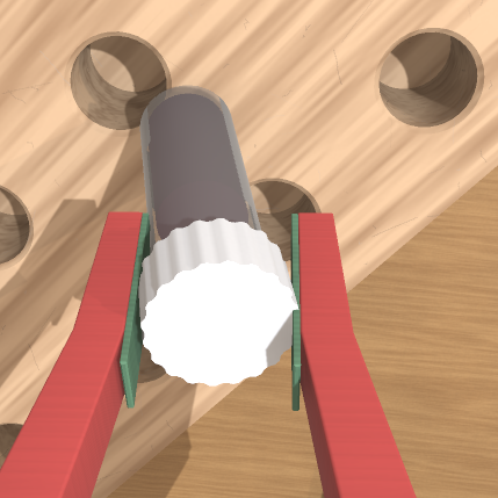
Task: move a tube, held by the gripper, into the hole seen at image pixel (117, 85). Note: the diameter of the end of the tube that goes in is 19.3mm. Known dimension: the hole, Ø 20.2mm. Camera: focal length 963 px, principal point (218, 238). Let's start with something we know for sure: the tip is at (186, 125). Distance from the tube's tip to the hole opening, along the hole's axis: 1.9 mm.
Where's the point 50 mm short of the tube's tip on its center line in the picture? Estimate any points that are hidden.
(209, 263)
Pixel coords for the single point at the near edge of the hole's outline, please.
(130, 39)
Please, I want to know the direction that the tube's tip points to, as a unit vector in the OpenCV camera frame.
[-0.11, -0.55, 0.83]
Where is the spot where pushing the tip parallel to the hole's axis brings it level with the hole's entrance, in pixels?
(186, 123)
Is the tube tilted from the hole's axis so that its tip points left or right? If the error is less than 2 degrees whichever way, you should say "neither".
left
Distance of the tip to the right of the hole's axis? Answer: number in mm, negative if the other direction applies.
15.9
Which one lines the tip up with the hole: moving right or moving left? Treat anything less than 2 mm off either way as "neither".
left
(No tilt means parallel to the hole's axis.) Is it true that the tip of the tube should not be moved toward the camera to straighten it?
Yes
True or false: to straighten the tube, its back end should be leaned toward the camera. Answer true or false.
true
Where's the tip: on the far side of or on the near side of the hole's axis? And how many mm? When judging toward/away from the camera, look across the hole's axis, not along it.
far side, 3.5 mm
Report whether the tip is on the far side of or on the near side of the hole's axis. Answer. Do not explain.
far side
